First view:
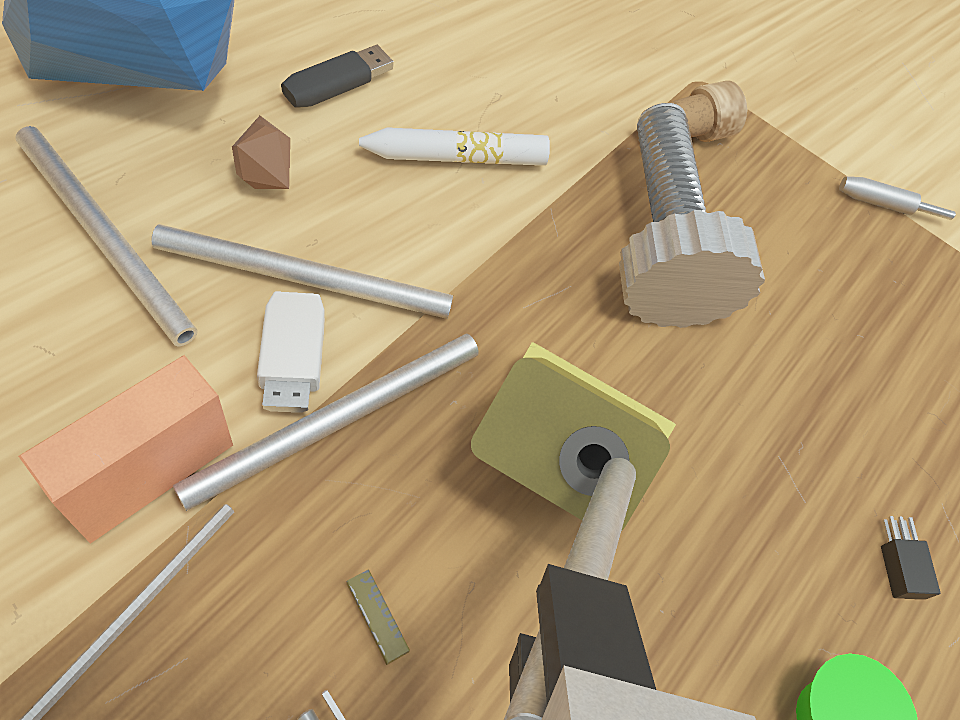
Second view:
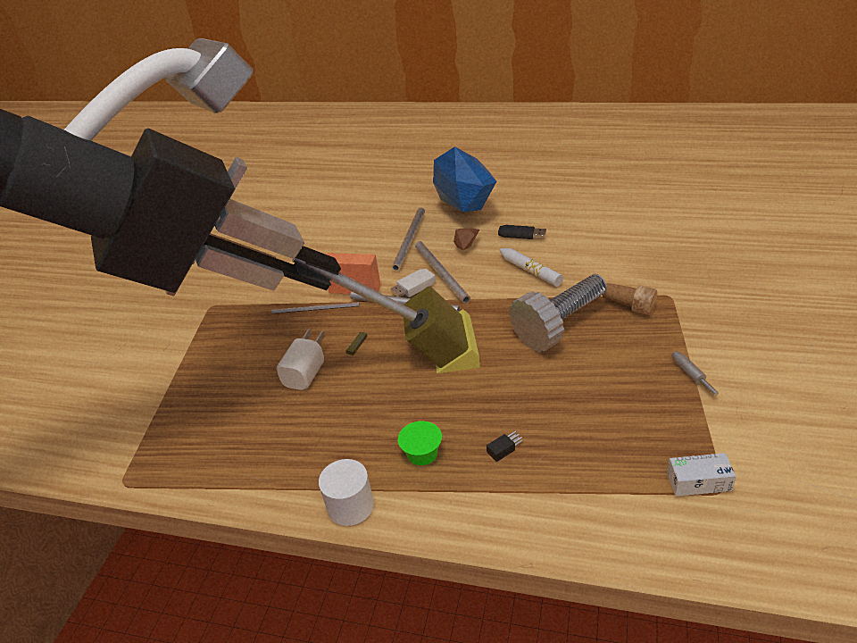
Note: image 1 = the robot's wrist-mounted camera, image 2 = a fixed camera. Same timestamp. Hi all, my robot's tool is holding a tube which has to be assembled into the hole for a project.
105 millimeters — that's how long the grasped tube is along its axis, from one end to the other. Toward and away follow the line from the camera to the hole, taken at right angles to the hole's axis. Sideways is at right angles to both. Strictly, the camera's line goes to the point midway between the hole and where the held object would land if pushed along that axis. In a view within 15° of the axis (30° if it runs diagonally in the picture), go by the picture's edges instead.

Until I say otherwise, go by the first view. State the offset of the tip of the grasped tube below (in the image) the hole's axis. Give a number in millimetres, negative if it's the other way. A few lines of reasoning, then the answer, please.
Tip at [619, 473], hole at [594, 461]
Gap along the axis ≈ 8.7 mm
Pushed straight in, it lands at [618, 469]
Its miss has a component of 7.3 px toward the bottom of the picture
Scale that way ≈ 3.7 px/mm
Offset = 7.3 / 3.7 = 2.0 mm
So: 2.0
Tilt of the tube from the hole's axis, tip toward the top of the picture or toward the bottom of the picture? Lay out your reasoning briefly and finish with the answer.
Tip at [619, 473]
50 mm back along its center line: [590, 560]
If it were straight, that would be at [622, 509]
The difference has a component of 53.3 px toward the bottom of the picture
At about 5.03 px/mm, that's 53.3 / 5.03 = 10.6 mm
Its rear end leans asin(10.6 / 50) = 12° that way, so its tip points toward the top of the picture
So: up
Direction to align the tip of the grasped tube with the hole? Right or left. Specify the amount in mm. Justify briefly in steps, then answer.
Tip at [619, 473], hole at [594, 461]
Gap along the axis ≈ 8.7 mm
Pushed straight in, it lands at [618, 469]
Its miss has a component of 24.6 px right
Scale that way ≈ 3.74 px/mm
Offset = 24.6 / 3.74 = 6.6 mm
So: left, 6.6 mm
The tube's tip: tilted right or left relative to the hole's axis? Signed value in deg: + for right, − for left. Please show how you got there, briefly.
Tip at [619, 473]
50 mm back along its center line: [590, 560]
If it were straight, that would be at [622, 509]
The difference has a component of 32.7 px left
At about 5.08 px/mm, that's 32.7 / 5.08 = 6.4 mm
Its rear end leans asin(6.4 / 50) = 7° that way, so its tip points right
So: 7
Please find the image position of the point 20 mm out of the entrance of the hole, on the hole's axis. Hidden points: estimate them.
[592, 471]
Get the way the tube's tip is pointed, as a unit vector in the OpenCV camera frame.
[0.27, -0.21, 0.94]
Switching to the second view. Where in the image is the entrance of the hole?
[418, 318]
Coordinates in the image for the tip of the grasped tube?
[413, 316]
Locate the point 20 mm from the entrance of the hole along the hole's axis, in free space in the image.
[402, 303]
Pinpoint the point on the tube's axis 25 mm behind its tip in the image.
[387, 302]
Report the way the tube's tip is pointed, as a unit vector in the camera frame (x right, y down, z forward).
[0.81, 0.41, 0.43]
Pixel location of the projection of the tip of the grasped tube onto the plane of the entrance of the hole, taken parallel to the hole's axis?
[420, 322]
